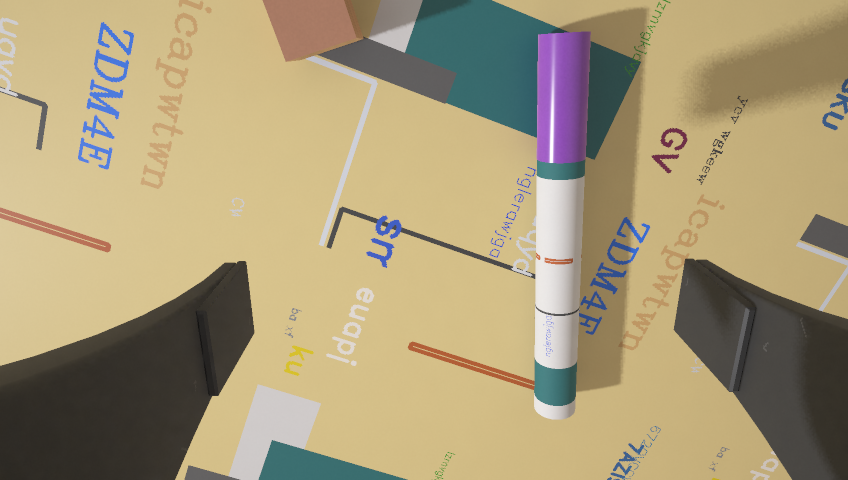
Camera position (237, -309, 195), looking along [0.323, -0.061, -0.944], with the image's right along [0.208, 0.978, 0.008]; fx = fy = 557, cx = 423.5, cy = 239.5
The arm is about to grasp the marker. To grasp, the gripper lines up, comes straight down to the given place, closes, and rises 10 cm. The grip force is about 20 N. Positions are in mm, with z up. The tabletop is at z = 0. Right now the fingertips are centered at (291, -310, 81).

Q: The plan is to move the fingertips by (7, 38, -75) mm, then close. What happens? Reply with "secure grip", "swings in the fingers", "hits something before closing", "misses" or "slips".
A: secure grip

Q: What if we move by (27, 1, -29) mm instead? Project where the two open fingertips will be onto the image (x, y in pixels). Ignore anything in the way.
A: (312, 336) and (644, 333)
